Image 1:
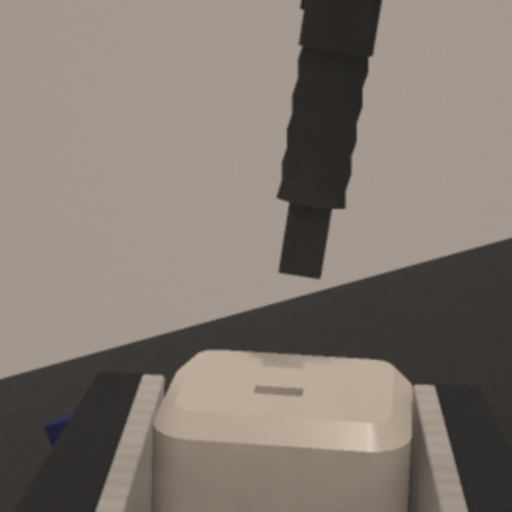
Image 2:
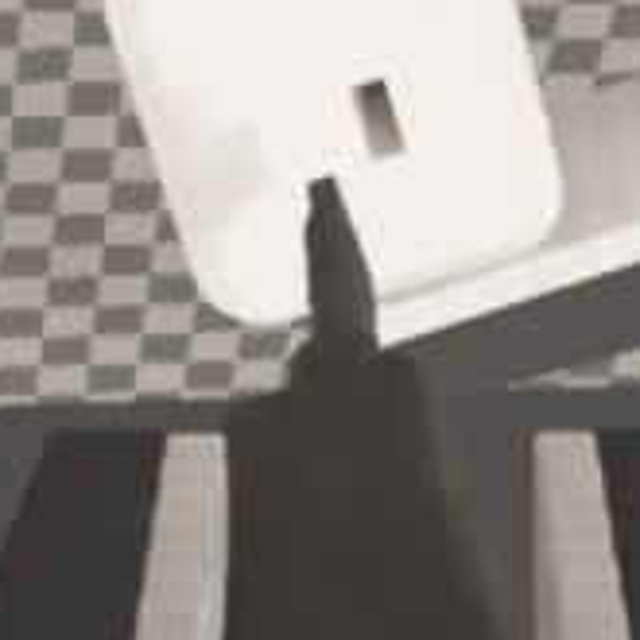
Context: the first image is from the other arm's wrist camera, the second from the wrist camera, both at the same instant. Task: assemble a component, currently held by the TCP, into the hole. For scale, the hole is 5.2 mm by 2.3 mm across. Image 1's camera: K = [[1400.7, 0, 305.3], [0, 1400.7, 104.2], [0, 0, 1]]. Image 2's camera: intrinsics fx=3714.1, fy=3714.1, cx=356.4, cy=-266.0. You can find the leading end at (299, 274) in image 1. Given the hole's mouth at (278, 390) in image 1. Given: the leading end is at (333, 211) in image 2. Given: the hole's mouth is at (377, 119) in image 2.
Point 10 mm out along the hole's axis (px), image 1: (281, 300)
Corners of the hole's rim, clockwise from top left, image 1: (255, 385), (303, 388), (302, 396), (252, 393)
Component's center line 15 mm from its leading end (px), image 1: (321, 138)
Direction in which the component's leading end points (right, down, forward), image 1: [-0.15, 0.97, 0.19]
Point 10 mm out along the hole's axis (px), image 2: (389, 202)
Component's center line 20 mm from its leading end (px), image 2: (347, 363)
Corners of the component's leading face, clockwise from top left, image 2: (306, 179), (334, 170), (361, 242), (333, 252)
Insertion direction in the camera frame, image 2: [-0.06, -0.37, 0.93]
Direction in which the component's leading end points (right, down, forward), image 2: [-0.04, -0.26, 0.97]
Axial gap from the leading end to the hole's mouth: 12 mm
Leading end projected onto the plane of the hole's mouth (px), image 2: (322, 110)
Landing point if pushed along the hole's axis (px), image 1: (295, 381)

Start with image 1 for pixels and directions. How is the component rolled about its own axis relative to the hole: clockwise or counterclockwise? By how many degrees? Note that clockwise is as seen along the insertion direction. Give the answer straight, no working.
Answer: 3.6° counterclockwise

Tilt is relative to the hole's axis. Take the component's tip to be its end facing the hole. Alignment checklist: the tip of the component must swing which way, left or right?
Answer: right

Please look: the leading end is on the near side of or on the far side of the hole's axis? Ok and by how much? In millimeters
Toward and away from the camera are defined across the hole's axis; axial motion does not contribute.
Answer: 3 mm to the far side

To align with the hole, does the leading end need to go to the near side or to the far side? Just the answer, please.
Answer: Near side

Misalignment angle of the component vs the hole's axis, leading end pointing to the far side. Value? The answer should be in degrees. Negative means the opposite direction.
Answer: 1.3

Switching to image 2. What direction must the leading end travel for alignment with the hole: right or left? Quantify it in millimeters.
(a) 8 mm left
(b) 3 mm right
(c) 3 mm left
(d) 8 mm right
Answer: b

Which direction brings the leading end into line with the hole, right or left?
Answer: Right
